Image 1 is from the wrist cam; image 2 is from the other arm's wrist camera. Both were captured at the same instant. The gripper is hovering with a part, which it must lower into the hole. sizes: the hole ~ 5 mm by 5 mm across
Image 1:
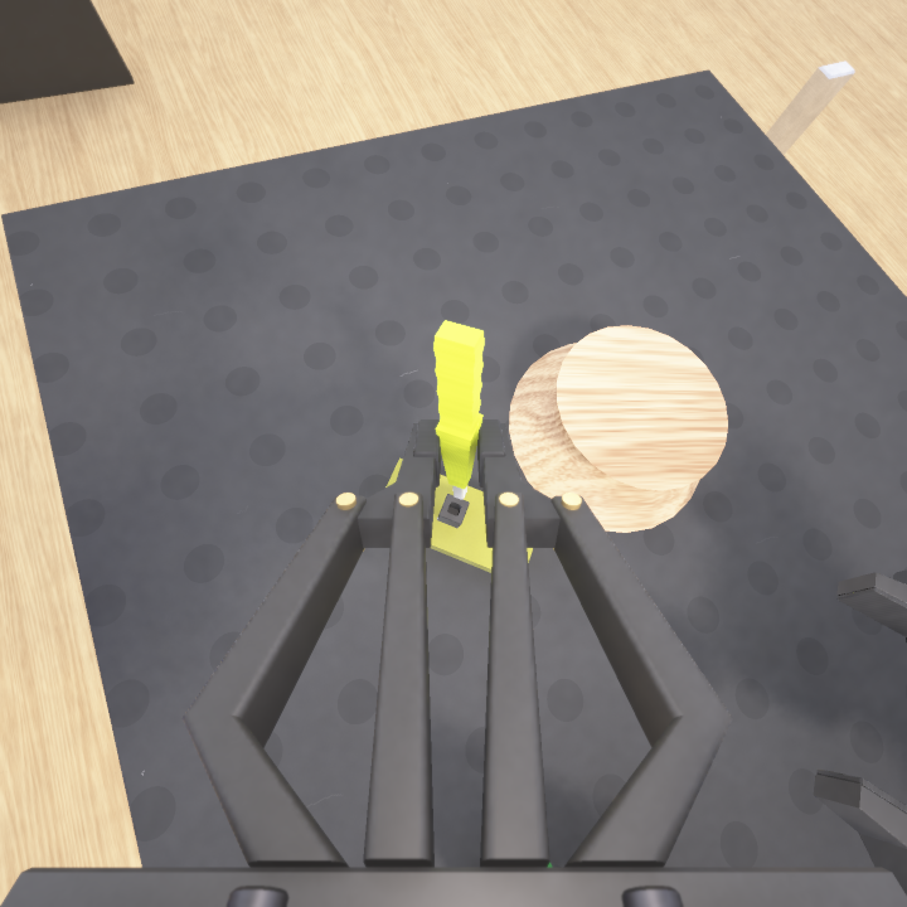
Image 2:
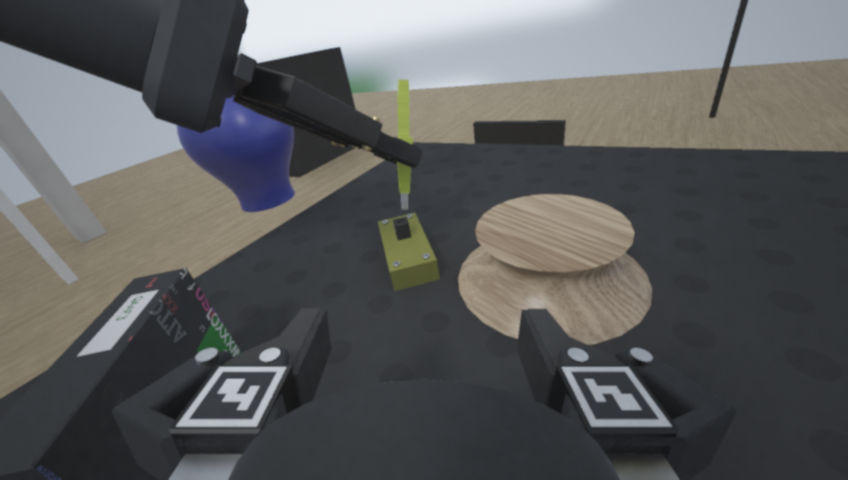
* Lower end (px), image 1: (459, 494)
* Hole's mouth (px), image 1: (454, 508)
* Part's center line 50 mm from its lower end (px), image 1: (459, 417)
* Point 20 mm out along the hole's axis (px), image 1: (460, 499)
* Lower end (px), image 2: (404, 208)
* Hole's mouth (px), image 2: (400, 221)
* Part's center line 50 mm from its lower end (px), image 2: (403, 133)
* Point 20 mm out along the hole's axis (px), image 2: (394, 195)
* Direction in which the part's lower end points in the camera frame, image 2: [0.00, 0.95, 0.31]
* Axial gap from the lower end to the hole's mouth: 8.3 mm
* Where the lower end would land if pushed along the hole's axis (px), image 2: (406, 219)
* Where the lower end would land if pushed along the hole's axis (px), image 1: (457, 498)

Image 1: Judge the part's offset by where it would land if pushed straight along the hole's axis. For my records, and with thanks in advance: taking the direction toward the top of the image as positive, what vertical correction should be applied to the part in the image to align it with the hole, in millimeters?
-4.5 mm

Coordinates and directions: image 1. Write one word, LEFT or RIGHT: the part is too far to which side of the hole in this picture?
RIGHT

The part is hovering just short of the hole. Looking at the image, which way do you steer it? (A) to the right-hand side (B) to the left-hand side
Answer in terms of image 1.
B

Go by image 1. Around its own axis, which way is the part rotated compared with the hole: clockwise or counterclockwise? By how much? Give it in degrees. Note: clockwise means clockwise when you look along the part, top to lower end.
Hard to tell from this view: somewhere between 17° clockwise and 11° counterclockwise. I'd look again from closer, or from another side.

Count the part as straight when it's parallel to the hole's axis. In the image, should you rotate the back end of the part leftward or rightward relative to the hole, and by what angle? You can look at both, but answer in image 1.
Rightward, 7°

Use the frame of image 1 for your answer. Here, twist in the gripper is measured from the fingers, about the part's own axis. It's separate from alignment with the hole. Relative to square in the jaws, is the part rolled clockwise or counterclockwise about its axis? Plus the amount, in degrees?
Unclear from this view: probably between 43° clockwise and 14° clockwise. I'd look again from closer, or from another side.

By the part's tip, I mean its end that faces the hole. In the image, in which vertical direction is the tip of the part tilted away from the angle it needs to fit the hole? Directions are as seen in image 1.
Down
